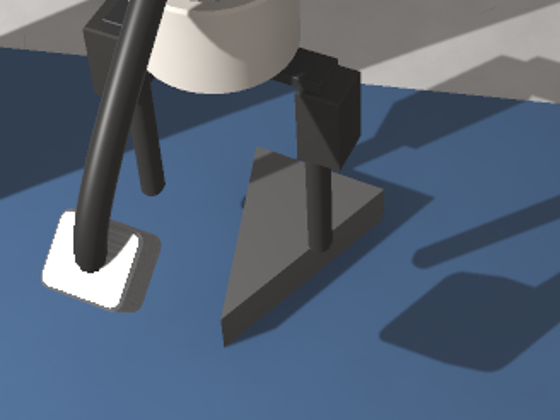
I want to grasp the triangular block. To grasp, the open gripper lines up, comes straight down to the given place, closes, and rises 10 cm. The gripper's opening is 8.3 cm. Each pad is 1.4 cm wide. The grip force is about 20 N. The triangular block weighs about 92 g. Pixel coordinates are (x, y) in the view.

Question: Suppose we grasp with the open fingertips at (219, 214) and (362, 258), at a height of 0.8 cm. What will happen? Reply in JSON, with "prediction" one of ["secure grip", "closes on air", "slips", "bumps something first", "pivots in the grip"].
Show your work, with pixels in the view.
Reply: Way in: clear.
The fingers overlap it by 1.6 cm from their tips.
Width at the pads: 5.1 cm
Once gripped, the pads press on it about 20° from head-on.
Weight: about 92 g
Center of mass: (289, 230), 0.1 cm horizontally from the middle of where it's gripped
The pads can hold that.
Answer: {"prediction": "secure grip"}
